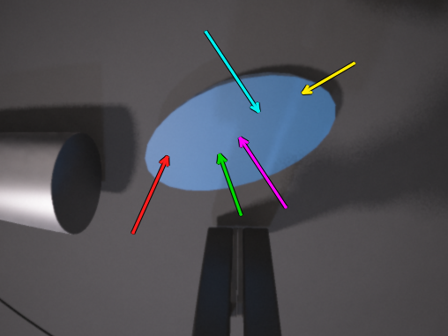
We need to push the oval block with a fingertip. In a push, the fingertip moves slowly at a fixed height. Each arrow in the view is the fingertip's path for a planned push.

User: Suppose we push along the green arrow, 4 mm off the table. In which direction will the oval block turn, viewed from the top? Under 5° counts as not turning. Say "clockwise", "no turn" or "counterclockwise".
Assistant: clockwise
